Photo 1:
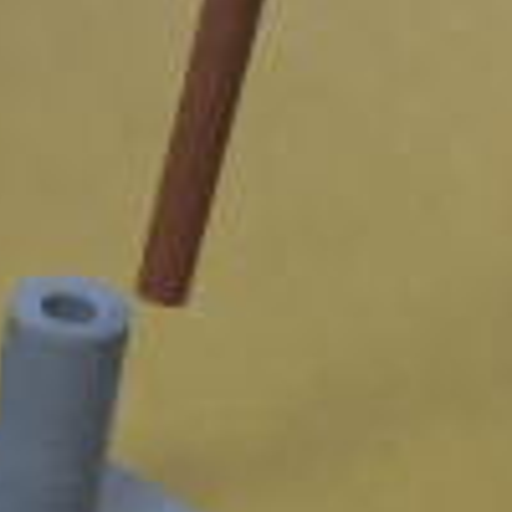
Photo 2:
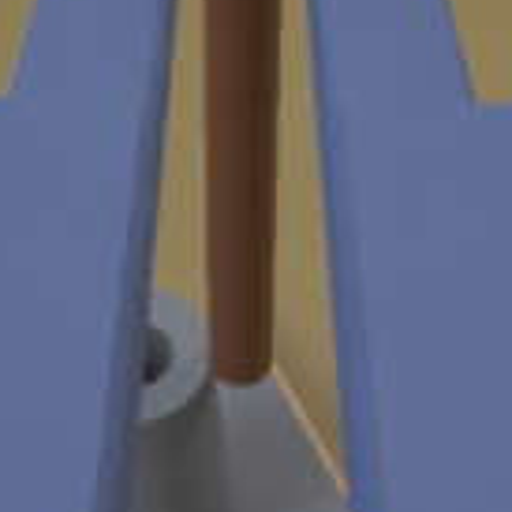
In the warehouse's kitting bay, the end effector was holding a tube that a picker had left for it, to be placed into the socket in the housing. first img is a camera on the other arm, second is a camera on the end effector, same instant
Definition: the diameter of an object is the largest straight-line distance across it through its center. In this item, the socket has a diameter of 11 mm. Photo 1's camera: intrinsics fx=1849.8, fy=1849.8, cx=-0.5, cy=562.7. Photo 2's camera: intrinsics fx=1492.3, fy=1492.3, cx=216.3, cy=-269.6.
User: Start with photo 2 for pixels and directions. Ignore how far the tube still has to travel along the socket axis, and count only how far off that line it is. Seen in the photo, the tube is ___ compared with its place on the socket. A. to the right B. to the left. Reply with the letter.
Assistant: A

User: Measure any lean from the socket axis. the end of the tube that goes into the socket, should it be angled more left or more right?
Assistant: right

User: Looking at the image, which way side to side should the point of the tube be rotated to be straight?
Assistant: Right

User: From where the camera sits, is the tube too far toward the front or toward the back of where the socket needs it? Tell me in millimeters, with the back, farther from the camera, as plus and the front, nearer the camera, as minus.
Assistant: -6 mm

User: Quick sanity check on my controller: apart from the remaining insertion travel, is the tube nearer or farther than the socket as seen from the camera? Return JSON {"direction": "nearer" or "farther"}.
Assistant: {"direction": "nearer"}
